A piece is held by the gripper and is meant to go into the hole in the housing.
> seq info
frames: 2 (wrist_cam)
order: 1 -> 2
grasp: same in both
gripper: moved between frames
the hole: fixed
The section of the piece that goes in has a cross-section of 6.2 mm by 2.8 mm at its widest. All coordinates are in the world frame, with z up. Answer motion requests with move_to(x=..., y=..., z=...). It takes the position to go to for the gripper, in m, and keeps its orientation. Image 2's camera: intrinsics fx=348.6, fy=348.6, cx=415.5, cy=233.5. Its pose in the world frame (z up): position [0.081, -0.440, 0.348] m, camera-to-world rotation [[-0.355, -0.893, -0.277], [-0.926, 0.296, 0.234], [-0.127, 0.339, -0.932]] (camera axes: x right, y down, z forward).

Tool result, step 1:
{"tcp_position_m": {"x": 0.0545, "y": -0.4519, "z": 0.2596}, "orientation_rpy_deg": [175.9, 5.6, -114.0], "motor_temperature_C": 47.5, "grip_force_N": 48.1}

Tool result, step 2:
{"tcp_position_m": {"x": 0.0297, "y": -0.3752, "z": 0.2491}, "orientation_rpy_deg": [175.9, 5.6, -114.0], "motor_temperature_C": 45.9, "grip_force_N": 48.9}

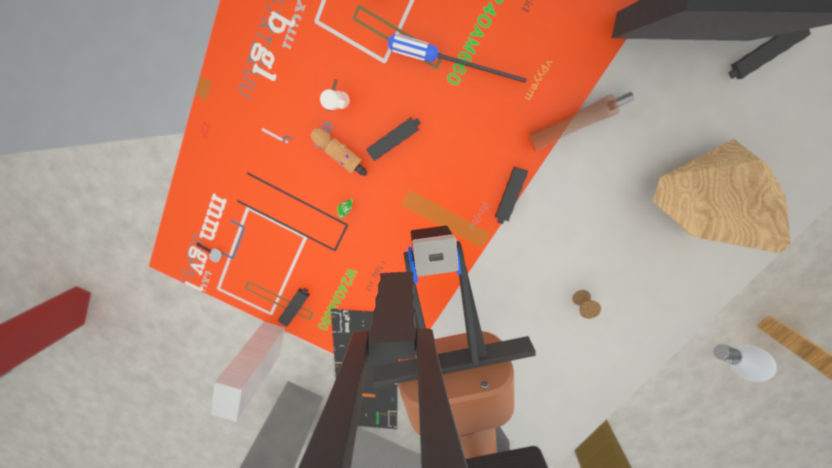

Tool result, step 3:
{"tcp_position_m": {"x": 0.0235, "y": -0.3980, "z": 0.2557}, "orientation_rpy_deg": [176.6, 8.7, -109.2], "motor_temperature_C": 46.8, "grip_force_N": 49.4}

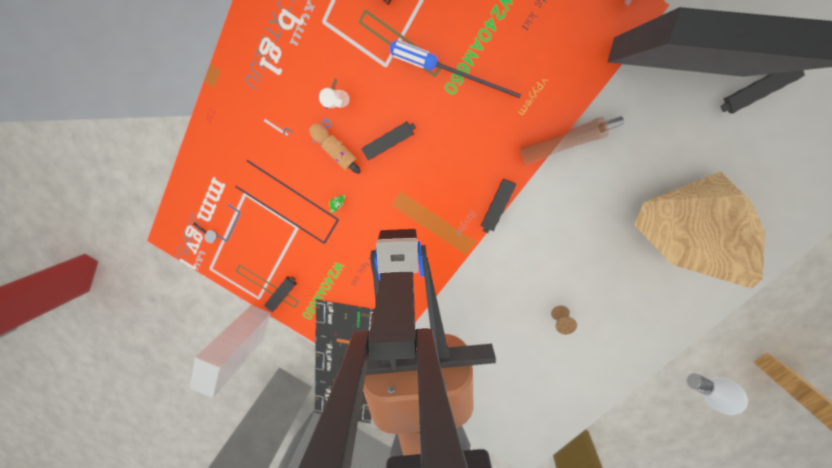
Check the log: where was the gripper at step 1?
{"x": 0.0545, "y": -0.4519, "z": 0.2596}

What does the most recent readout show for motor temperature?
46.8 C

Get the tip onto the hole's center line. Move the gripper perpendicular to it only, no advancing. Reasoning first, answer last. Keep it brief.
Now at {"x": 0.0235, "y": -0.3980, "z": 0.2557}
Move by {"x": 0.0001, "y": 0.0004, "z": 0.0001}
x: 0.0235 + 0.0001 = 0.0236
y: -0.3980 + 0.0004 = -0.3976
z: 0.2557 + 0.0001 = 0.2558
Answer: move_to(x=0.0236, y=-0.3976, z=0.2558)
